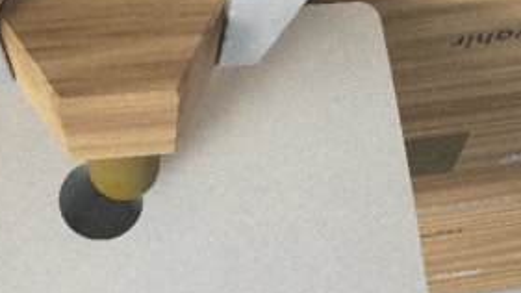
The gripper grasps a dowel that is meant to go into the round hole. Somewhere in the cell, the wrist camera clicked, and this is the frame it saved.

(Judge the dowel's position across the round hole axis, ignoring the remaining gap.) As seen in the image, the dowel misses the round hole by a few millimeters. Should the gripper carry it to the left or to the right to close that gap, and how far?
To the left, 3.8 mm

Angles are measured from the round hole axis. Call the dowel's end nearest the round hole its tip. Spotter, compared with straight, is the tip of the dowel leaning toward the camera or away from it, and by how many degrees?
Away from the camera, 2.9°

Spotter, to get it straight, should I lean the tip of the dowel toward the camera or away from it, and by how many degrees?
Toward the camera, 2.9°

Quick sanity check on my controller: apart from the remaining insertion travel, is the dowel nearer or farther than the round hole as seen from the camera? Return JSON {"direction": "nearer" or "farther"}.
{"direction": "farther"}
